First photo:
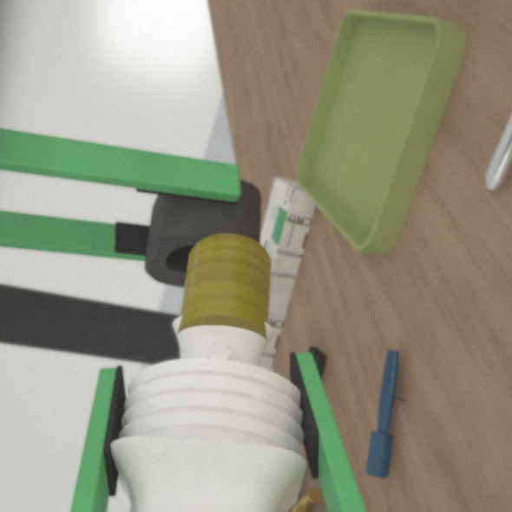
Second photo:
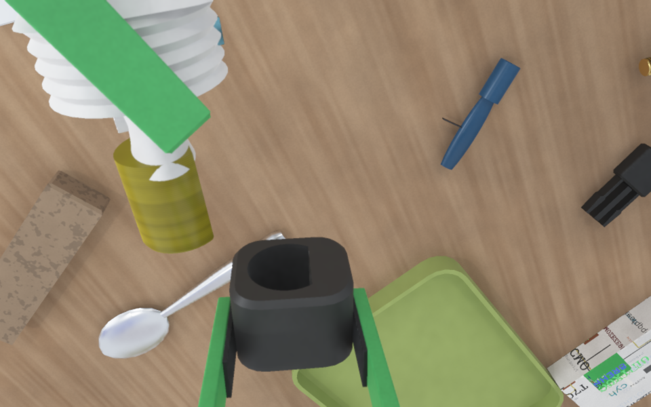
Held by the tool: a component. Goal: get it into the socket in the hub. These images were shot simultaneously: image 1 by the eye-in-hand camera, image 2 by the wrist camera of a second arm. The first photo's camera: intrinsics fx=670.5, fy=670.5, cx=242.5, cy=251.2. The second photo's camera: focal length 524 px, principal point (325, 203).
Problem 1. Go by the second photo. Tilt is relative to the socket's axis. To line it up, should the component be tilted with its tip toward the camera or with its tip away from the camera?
Tilt it 3° with its tip toward the camera.

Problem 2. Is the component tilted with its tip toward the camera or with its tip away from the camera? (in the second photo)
It's tilted 3° with its tip away from the camera.

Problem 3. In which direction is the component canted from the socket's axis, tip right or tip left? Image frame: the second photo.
right

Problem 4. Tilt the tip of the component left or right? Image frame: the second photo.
Left

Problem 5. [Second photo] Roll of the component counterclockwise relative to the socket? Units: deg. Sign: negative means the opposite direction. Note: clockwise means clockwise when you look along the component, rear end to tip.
18
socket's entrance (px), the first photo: (202, 264)
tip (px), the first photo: (230, 258)
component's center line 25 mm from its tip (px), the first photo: (221, 348)
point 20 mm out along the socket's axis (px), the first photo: (197, 328)
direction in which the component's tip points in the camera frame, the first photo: [0.07, -0.78, 0.62]
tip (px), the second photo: (184, 229)
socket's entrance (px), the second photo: (287, 265)
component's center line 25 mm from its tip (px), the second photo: (157, 137)
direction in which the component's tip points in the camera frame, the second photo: [0.09, 0.84, 0.54]
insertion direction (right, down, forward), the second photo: [0.01, 0.88, 0.48]
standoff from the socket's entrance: 12.2 mm
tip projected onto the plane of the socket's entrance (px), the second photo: (191, 269)
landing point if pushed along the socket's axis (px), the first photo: (232, 218)
